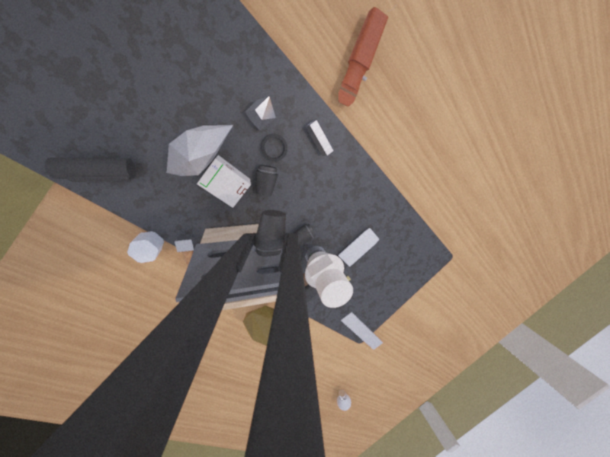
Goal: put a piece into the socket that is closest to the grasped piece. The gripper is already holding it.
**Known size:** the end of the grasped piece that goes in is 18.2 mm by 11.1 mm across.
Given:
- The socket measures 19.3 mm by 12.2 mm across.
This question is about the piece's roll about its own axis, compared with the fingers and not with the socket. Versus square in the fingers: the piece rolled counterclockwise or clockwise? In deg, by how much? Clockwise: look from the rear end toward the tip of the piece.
29.9 degrees counterclockwise
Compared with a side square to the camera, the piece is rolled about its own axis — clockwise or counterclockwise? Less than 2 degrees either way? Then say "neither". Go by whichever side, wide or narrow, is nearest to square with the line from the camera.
counterclockwise
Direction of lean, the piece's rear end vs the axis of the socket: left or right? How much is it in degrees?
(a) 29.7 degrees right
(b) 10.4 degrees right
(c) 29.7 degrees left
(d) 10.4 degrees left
b
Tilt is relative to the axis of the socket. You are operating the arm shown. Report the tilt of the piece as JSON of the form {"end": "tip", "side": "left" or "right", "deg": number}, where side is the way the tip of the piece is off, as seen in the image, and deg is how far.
{"end": "tip", "side": "left", "deg": 10.4}
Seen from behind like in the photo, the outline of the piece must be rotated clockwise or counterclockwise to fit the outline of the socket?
clockwise
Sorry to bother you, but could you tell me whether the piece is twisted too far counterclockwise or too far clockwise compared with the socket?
Counterclockwise
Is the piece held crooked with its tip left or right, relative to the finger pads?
left
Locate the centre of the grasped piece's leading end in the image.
(268, 252)
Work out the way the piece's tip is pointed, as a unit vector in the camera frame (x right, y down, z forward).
[-0.18, 0.91, 0.38]
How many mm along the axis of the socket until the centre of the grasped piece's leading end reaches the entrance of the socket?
13 mm
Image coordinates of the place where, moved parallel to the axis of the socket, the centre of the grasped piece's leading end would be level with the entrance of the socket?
(269, 268)
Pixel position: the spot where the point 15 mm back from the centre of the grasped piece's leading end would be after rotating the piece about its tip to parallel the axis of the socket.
(267, 232)
